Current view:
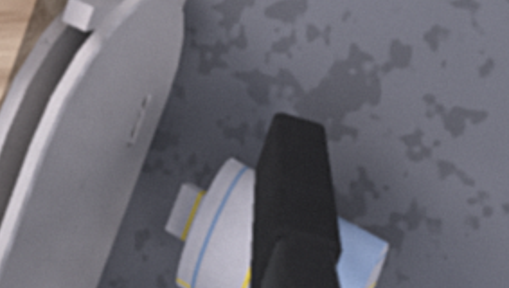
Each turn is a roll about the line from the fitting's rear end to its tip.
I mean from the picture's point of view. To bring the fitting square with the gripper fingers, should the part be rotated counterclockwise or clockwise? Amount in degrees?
counterclockwise, 8°
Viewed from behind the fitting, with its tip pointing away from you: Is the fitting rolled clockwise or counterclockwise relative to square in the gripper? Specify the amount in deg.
clockwise, 8°
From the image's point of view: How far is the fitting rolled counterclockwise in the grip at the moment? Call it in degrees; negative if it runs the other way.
-8
